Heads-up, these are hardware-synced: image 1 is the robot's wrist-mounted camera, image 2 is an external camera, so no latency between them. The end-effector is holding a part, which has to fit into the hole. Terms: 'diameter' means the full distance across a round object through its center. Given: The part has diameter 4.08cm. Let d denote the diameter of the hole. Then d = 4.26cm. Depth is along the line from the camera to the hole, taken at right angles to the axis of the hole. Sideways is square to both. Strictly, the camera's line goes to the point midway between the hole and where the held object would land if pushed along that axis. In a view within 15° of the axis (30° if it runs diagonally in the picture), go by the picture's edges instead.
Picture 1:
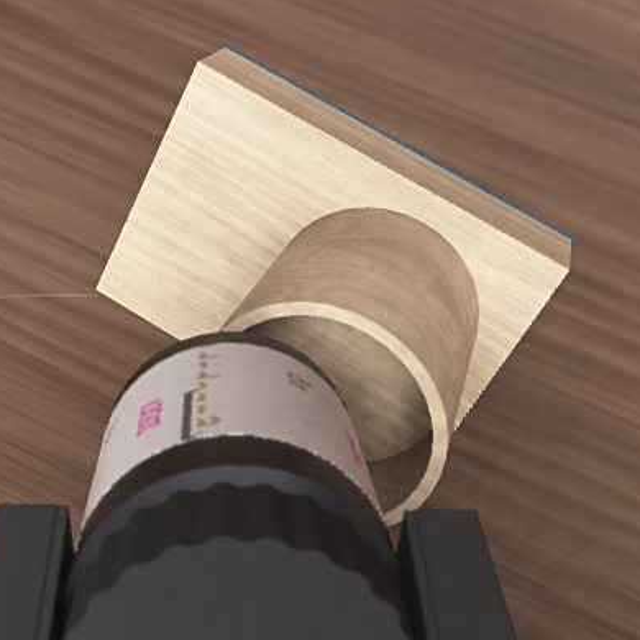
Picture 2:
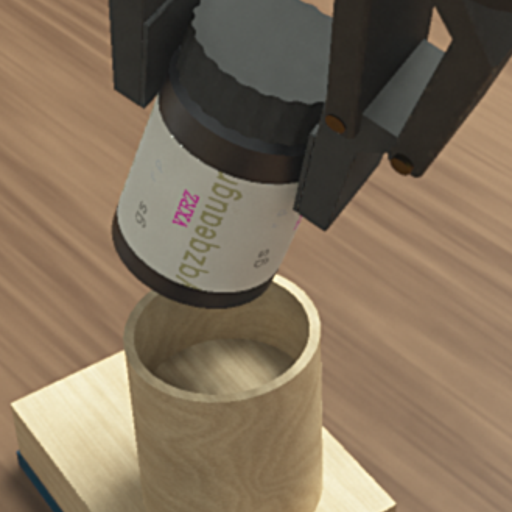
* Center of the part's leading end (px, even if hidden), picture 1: (229, 444)
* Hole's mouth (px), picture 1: (313, 423)
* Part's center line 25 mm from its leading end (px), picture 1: (232, 518)
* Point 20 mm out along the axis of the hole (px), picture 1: (283, 483)
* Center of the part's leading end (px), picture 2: (192, 250)
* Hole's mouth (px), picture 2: (222, 330)
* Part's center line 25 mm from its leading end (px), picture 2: (224, 175)
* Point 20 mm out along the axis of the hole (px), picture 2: (217, 268)
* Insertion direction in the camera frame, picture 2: [-0.01, 0.80, 0.60]
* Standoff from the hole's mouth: 18.2 mm
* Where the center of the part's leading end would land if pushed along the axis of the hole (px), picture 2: (197, 306)
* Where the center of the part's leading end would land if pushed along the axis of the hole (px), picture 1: (260, 394)
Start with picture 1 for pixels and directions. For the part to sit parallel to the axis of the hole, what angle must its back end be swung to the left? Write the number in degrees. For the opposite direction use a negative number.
14
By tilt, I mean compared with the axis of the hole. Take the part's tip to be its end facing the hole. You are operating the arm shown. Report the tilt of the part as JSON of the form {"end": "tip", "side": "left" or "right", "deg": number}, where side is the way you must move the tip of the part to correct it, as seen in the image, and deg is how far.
{"end": "tip", "side": "right", "deg": 14}
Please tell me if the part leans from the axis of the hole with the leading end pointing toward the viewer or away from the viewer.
Away
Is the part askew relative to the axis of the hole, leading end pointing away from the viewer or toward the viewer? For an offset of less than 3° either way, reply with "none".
Away
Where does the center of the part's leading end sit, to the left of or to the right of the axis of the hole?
Left
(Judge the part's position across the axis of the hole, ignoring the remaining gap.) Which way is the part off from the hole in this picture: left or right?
left
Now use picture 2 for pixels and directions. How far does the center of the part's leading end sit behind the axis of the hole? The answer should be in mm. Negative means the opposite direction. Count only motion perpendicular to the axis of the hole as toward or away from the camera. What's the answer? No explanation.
9.3
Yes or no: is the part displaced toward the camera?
No
